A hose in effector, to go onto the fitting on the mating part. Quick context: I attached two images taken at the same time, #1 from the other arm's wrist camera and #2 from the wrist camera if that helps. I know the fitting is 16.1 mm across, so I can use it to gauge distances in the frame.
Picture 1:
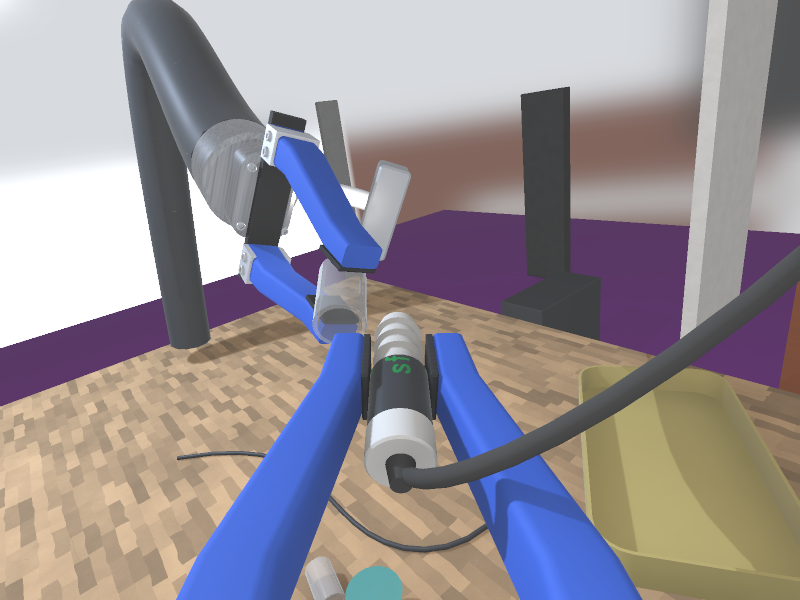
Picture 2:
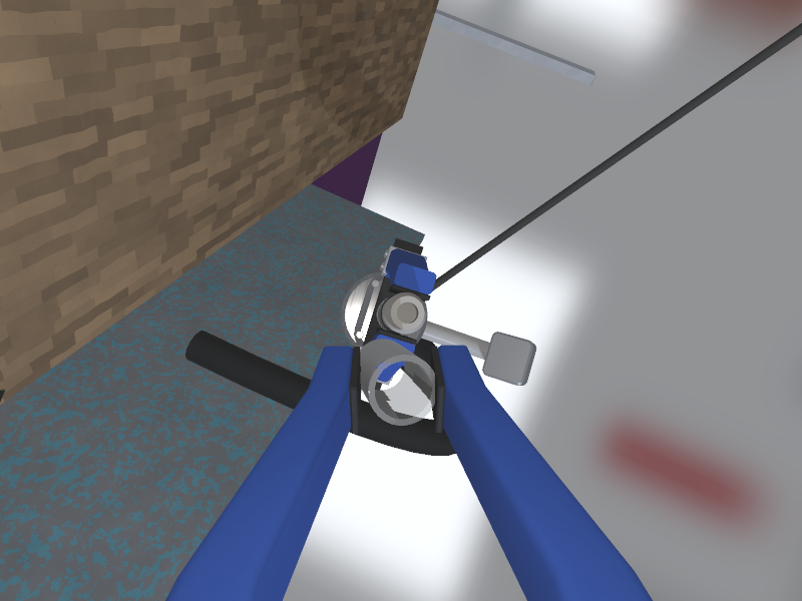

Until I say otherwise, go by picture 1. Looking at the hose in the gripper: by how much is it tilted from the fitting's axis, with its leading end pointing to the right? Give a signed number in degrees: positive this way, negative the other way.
4
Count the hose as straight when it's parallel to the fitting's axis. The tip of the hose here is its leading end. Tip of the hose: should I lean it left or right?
Left.
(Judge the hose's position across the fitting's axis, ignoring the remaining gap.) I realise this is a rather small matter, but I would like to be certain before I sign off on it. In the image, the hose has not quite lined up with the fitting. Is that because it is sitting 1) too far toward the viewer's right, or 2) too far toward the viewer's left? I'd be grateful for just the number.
2
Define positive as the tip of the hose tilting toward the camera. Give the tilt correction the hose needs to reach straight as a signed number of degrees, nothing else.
8
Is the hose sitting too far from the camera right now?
Yes
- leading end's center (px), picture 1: (339, 325)
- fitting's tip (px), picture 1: (397, 327)
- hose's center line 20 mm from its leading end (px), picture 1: (341, 293)
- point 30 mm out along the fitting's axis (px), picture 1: (396, 288)
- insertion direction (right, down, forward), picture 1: [-0.01, 0.47, -0.88]
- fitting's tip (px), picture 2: (407, 312)
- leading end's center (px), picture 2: (381, 366)
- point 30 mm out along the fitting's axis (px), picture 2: (418, 311)
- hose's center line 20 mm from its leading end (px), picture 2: (393, 379)
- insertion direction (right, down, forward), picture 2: [-0.07, 0.05, 1.00]
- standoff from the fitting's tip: 7 mm
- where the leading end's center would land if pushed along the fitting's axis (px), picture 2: (380, 365)
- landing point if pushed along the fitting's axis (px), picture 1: (337, 336)
